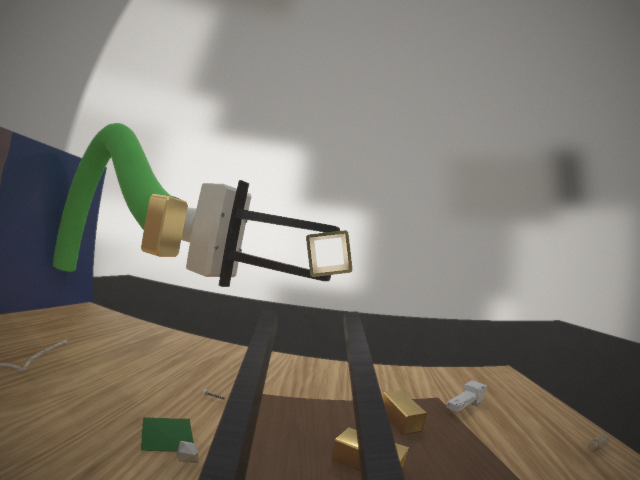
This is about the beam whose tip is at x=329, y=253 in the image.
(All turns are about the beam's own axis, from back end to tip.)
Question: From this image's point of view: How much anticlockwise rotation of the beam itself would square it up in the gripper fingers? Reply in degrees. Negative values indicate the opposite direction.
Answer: -17
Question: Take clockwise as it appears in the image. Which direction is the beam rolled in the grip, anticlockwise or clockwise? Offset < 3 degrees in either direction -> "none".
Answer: Anticlockwise
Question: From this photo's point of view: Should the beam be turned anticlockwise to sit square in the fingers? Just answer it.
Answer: No
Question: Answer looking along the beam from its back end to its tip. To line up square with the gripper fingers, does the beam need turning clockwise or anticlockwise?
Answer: Anticlockwise
